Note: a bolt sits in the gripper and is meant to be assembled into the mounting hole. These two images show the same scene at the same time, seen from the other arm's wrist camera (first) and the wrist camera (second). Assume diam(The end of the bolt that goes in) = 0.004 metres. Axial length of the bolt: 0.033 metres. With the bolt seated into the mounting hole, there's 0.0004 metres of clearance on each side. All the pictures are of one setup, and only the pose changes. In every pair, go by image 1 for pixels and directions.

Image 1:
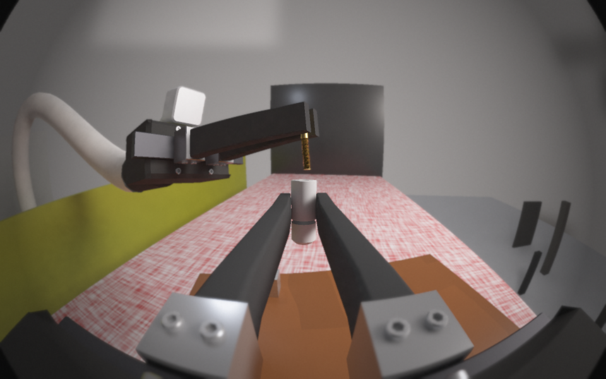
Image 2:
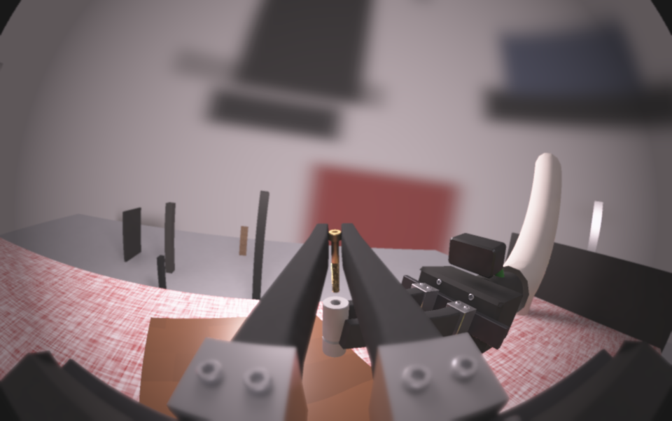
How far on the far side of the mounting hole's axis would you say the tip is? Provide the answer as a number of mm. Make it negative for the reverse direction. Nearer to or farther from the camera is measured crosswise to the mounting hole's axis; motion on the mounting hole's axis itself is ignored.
-0.7

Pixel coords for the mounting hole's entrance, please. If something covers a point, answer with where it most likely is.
(303, 180)

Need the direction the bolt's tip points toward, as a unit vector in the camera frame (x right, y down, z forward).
[0.08, 1.00, 0.01]

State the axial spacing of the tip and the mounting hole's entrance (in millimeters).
5.7

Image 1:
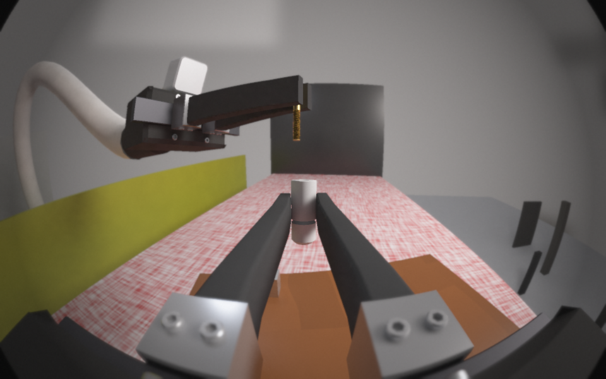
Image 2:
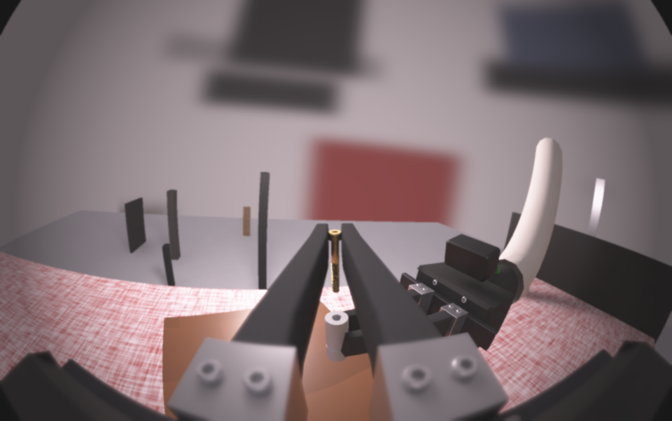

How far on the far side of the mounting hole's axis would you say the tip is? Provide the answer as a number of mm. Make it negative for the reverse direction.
+2.1

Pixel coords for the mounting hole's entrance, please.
(303, 180)

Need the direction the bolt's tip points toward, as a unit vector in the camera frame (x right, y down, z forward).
[0.00, 1.00, 0.09]

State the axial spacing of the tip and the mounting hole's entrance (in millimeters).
22.0

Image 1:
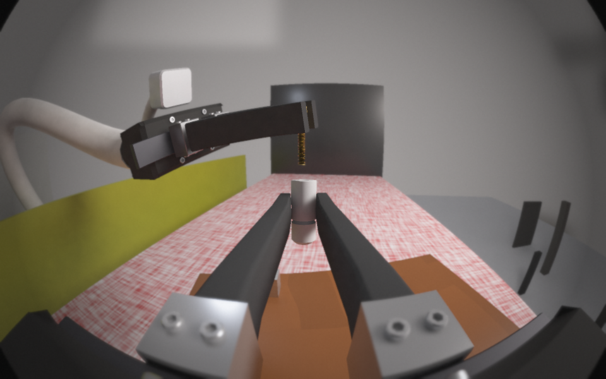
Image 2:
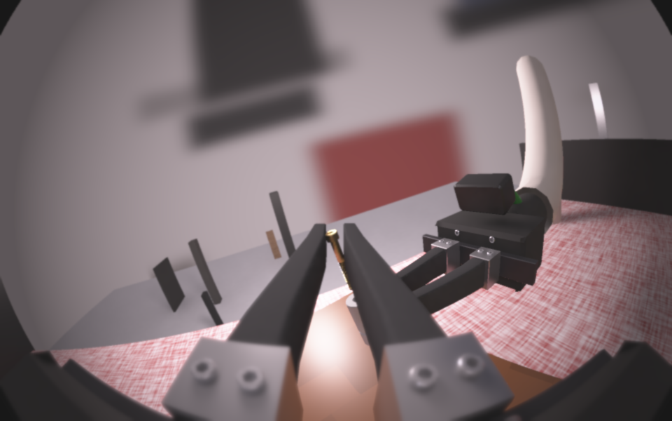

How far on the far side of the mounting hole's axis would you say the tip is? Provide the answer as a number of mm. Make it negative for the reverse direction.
+0.5

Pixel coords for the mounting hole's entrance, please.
(303, 180)

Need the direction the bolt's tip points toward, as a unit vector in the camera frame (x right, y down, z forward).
[0.01, 0.99, 0.11]

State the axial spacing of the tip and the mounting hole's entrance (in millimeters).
8.2

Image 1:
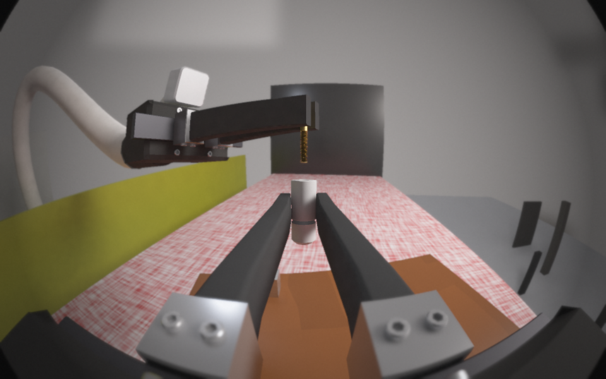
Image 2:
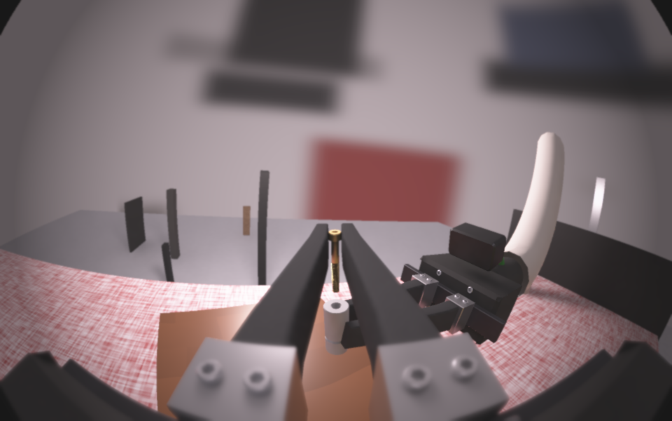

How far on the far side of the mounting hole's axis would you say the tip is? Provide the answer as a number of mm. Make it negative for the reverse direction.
0.0

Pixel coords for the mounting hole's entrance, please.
(303, 180)

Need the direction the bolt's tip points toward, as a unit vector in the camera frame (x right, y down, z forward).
[0.00, 1.00, 0.09]

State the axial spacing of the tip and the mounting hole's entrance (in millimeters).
9.6

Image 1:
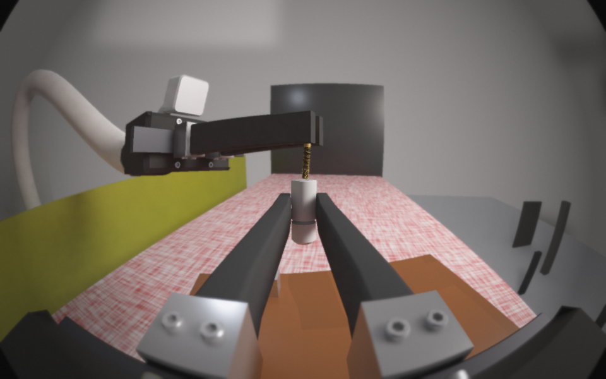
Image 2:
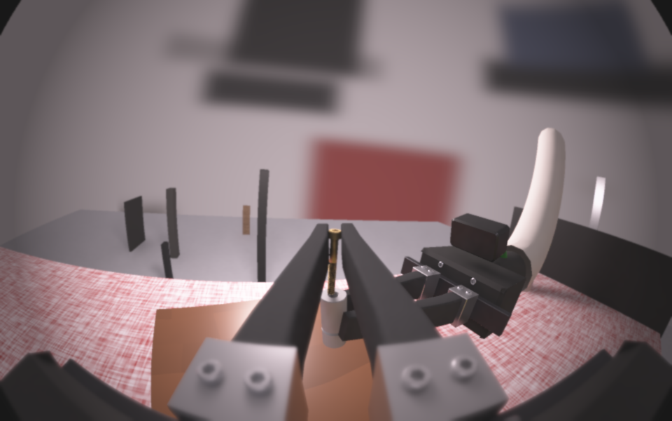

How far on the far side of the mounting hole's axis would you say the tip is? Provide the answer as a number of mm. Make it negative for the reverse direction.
+1.0

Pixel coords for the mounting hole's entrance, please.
(303, 180)

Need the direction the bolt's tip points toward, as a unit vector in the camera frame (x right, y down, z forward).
[-0.06, 0.98, 0.21]

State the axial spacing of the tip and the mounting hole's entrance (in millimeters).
0.9
